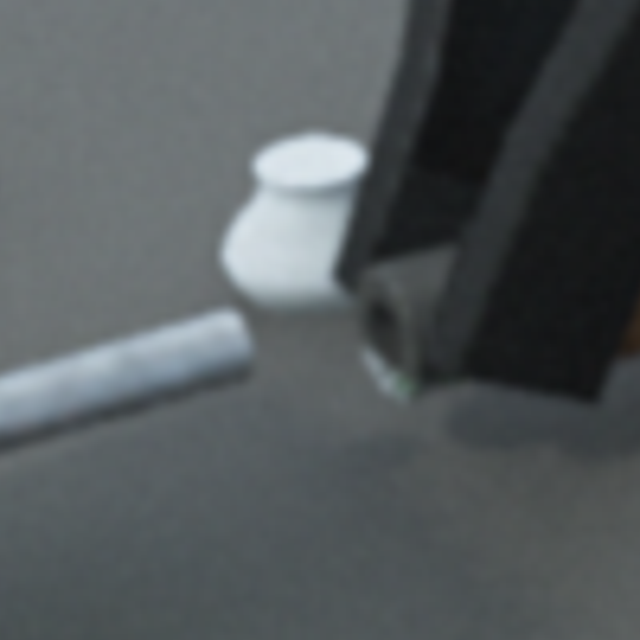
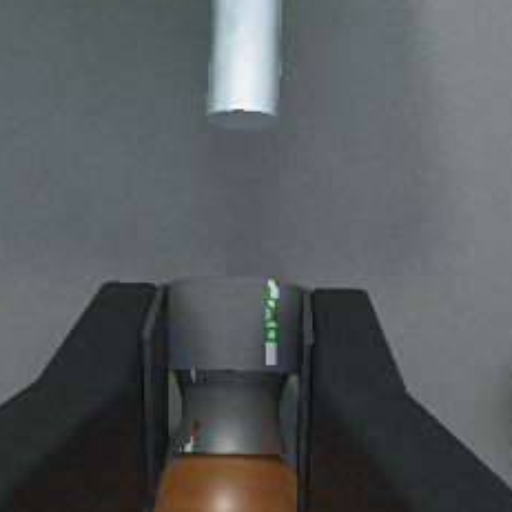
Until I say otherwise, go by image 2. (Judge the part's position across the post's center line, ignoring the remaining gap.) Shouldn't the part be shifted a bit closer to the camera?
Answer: Yes
